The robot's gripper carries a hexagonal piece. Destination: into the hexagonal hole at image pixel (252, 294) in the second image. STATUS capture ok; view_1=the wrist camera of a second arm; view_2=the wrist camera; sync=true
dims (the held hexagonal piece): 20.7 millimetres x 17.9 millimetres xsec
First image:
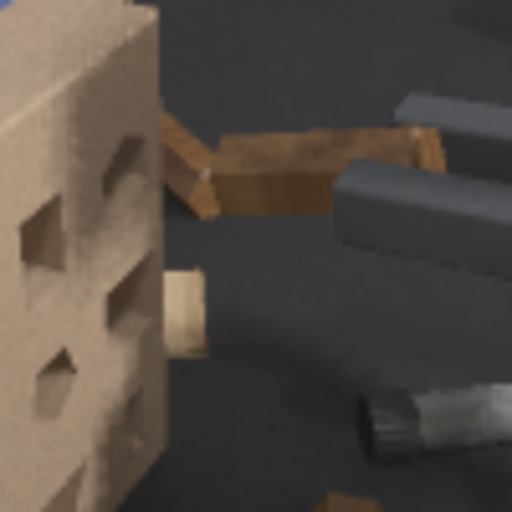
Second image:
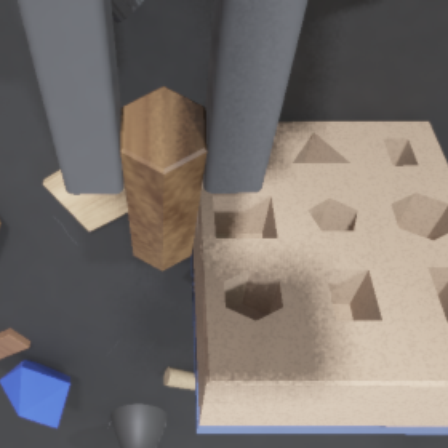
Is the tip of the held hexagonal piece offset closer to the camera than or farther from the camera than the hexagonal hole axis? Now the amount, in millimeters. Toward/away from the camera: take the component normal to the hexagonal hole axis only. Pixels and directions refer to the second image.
9 mm farther
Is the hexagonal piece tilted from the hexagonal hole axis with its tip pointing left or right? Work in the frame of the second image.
left
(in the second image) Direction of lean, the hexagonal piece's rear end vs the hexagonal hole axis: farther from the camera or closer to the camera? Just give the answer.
closer
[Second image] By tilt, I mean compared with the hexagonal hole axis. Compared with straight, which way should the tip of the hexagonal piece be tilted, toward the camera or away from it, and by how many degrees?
Toward the camera, 18°
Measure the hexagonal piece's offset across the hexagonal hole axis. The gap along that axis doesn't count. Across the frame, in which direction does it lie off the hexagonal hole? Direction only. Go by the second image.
left
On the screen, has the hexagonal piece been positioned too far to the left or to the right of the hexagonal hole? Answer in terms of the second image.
It has been positioned too far to the left.
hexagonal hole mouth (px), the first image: (125, 177)
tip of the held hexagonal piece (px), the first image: (231, 176)
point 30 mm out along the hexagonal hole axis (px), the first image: (251, 213)
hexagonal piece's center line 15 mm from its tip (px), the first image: (287, 174)
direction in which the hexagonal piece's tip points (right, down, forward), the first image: [-0.81, 0.02, 0.59]
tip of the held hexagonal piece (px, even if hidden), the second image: (162, 240)
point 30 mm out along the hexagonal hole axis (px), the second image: (272, 220)
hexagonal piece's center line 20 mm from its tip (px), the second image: (162, 205)
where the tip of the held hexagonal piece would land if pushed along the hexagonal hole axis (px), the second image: (162, 264)
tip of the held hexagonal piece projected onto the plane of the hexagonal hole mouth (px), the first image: (191, 165)
